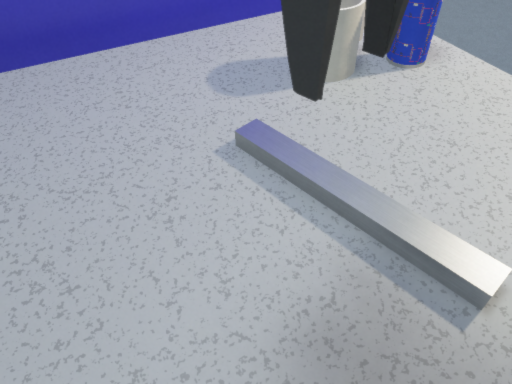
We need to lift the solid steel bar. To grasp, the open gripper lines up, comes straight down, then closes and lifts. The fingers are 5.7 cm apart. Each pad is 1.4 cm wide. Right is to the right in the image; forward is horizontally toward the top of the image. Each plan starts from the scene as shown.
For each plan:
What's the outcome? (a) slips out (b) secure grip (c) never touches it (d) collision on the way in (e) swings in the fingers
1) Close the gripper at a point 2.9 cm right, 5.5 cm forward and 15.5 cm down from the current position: b
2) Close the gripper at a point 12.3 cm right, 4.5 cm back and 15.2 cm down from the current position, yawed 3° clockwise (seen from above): e
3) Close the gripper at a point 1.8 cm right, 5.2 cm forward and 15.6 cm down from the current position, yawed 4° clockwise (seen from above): b
